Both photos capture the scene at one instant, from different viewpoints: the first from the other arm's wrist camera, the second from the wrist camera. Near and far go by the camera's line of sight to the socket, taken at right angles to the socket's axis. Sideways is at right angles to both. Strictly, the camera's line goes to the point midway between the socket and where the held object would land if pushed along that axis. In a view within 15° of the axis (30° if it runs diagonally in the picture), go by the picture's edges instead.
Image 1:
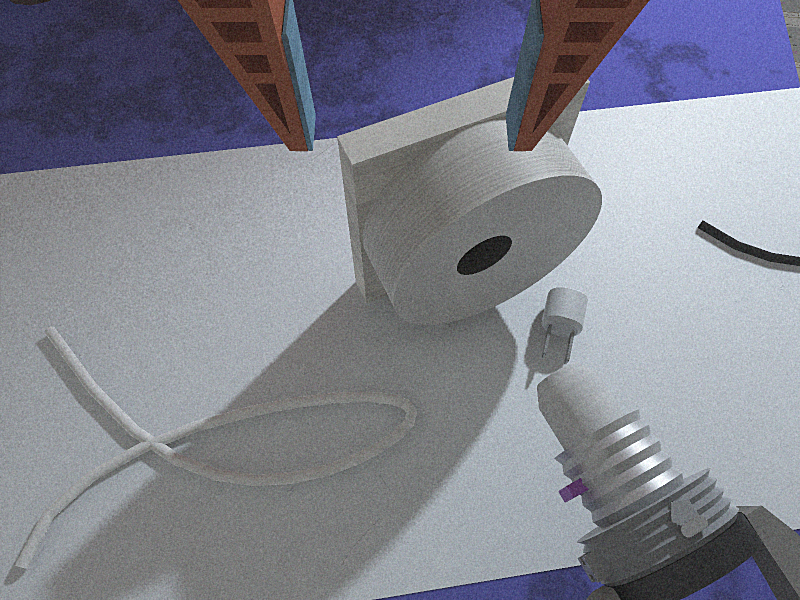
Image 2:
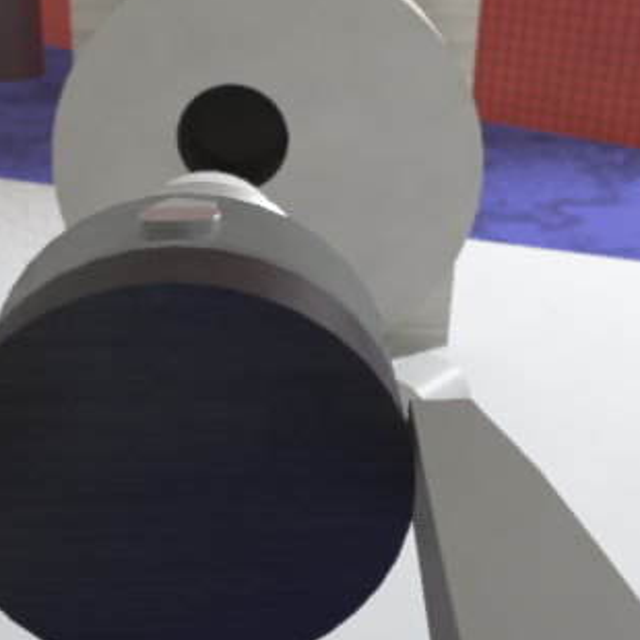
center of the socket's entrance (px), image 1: (484, 255)
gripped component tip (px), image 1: (557, 374)
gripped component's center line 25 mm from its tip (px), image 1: (591, 427)
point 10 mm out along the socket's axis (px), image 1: (494, 272)
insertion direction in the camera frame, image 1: [-0.42, -0.80, 0.43]
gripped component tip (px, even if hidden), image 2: (210, 225)
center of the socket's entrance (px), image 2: (232, 139)
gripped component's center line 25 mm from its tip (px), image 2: (204, 279)
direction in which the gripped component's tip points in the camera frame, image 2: [-0.04, -0.40, 0.92]
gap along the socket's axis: 65 mm
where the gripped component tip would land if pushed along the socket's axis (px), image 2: (232, 138)
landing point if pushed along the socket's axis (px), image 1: (484, 255)

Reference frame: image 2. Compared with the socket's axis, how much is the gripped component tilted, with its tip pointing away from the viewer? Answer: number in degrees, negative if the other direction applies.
-1

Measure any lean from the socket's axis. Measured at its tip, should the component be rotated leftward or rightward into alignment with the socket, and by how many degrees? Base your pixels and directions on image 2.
Rightward, 3°

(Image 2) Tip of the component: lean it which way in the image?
Right

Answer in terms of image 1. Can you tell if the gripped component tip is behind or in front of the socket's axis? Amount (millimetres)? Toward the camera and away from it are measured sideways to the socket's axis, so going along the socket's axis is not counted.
0 mm
